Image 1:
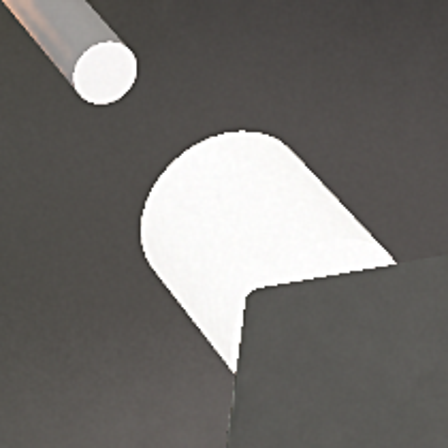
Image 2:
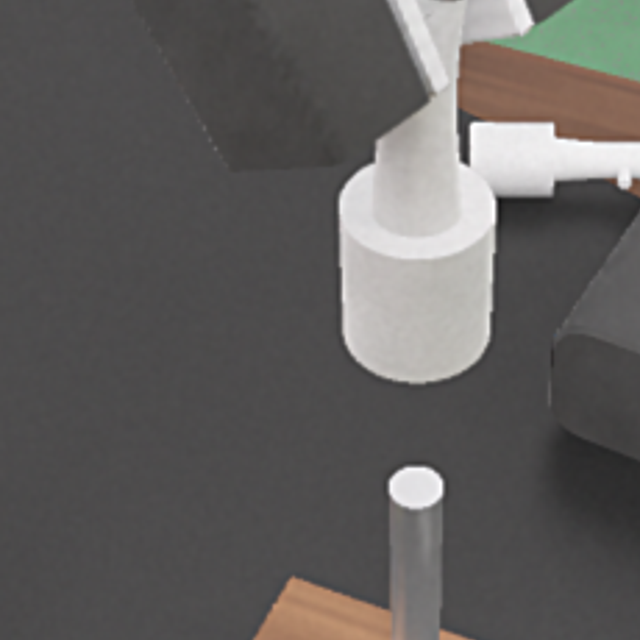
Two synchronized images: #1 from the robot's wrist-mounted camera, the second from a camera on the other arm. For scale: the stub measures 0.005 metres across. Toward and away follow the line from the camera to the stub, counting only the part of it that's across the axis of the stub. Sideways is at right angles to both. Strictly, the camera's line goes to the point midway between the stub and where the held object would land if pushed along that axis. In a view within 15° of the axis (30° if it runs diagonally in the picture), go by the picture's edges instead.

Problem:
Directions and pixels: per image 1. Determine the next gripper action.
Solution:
It's lined up and straight, so push it straight on.
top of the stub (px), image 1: (105, 73)
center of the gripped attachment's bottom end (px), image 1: (223, 211)
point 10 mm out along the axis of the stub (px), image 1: (160, 137)
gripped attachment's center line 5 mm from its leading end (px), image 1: (256, 249)
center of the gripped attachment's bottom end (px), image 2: (416, 331)
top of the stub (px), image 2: (416, 487)
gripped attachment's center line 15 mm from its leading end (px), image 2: (417, 195)
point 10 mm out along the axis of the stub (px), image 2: (416, 415)
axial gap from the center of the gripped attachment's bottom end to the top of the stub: 20 mm
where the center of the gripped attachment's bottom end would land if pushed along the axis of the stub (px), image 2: (416, 487)
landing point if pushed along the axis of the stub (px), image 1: (105, 73)
